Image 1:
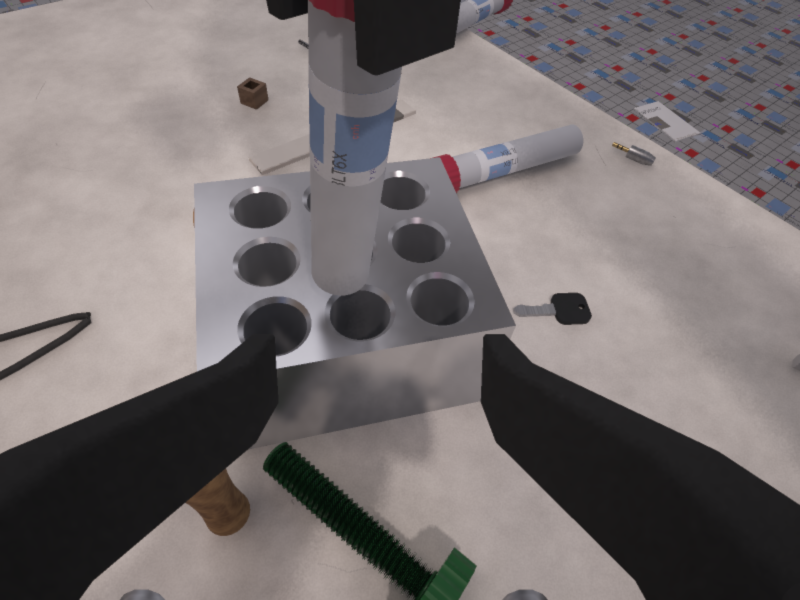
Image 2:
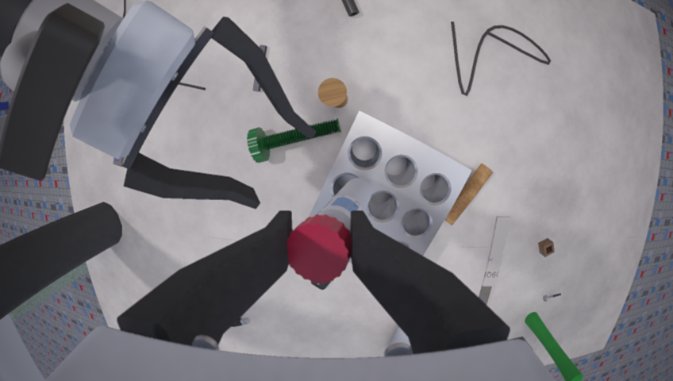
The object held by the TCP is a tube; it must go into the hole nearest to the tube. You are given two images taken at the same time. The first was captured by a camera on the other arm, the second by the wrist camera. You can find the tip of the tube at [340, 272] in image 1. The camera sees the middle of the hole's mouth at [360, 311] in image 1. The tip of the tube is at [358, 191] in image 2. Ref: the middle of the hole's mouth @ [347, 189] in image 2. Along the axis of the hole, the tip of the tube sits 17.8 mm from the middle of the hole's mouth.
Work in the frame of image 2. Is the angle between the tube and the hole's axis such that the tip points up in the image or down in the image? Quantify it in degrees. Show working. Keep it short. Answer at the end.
Tip at [358, 191]
50 mm back along its center line: [347, 207]
If it were straight, that would be at [357, 208]
The difference has a component of 0.3 px up in the image
At about 1.46 px/mm, that's 0.3 / 1.46 = 0.2 mm
Its back end leans asin(0.2 / 50) = 0° that way
Answer: 0°
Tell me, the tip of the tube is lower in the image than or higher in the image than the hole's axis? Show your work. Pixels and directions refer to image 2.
Tip at [358, 191], hole at [347, 189]
Gap along the axis ≈ 17.8 mm
Pushed straight in, it lands at [358, 186]
Its miss has a component of 2.8 px up in the image
Scale that way ≈ 1.11 px/mm
Offset = 2.8 / 1.11 = 2.5 mm
Answer: higher
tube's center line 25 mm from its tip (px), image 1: [343, 234]
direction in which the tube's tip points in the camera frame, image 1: [-0.14, 0.51, 0.85]
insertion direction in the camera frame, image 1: [-0.06, 0.60, 0.80]
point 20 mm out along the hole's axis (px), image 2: [345, 194]
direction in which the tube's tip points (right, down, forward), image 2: [0.22, -0.21, 0.95]
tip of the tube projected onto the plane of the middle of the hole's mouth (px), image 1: [341, 298]
